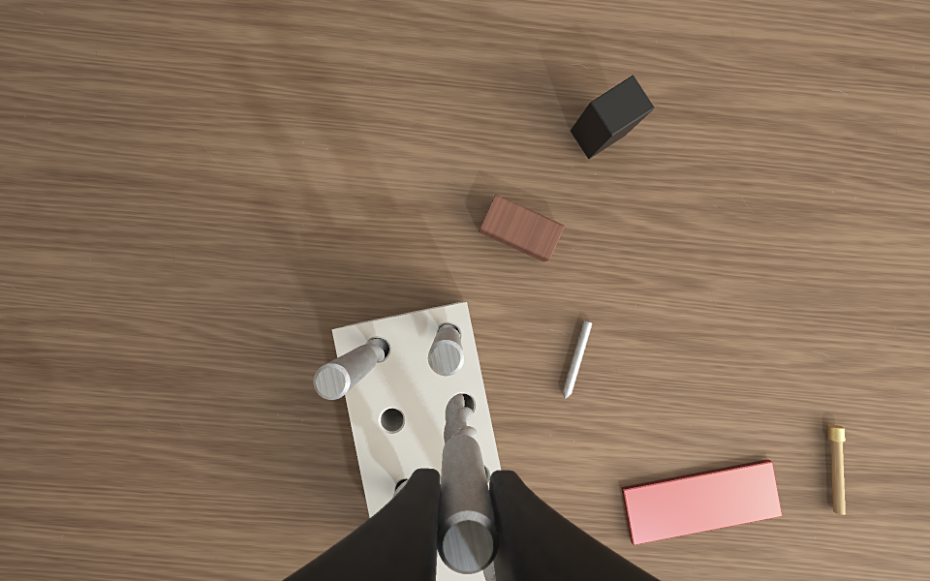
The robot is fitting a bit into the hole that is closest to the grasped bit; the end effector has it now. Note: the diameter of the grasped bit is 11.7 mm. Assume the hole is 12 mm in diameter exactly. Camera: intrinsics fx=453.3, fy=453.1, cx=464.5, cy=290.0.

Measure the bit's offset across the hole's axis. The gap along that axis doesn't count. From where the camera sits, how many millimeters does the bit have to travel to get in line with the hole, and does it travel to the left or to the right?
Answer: 2.6 mm, to the right
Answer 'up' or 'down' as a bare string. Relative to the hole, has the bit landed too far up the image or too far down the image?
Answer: up
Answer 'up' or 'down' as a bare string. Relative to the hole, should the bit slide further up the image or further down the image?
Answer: down
